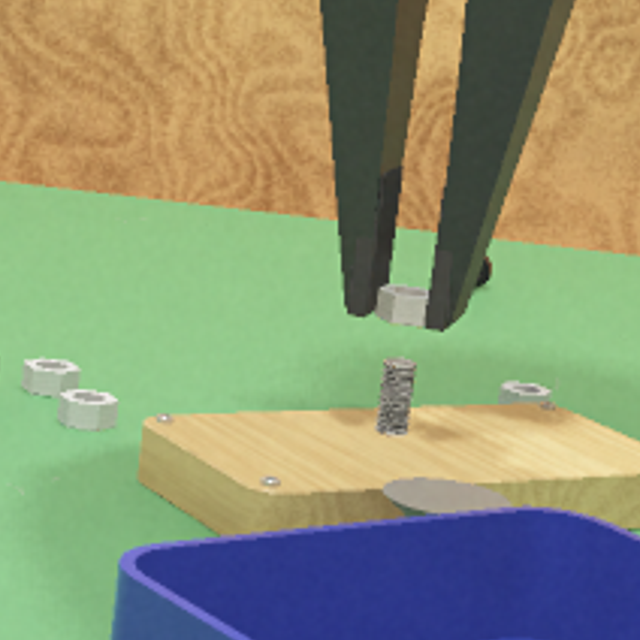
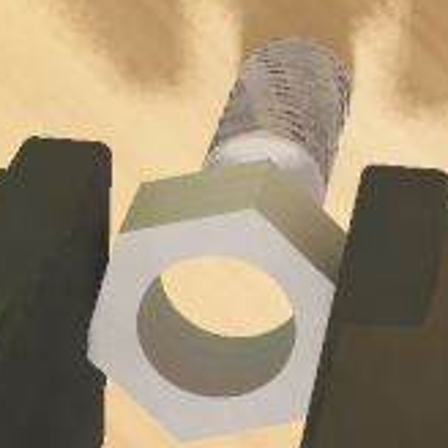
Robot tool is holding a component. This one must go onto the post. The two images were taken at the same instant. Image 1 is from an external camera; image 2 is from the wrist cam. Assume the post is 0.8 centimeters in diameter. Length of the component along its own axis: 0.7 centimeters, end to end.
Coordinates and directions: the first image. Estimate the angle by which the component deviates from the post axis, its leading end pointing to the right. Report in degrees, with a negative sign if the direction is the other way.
0

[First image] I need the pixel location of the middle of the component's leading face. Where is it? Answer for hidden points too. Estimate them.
(405, 320)

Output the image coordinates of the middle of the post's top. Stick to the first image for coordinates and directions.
(400, 361)

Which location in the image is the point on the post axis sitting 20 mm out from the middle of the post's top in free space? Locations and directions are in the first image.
(411, 277)

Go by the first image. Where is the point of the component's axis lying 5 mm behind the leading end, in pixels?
(408, 299)

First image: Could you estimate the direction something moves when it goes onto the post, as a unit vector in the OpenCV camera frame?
[-0.12, 0.97, 0.20]

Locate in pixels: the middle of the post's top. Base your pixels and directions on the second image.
(260, 192)

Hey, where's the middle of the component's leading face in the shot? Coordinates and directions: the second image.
(235, 269)

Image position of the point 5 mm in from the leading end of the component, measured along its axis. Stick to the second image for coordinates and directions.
(221, 311)

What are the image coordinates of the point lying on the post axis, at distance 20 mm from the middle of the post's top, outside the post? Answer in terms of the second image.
(206, 353)

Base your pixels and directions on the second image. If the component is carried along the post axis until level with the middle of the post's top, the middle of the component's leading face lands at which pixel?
(260, 195)

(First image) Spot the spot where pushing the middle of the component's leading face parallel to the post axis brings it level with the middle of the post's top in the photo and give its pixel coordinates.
(400, 361)
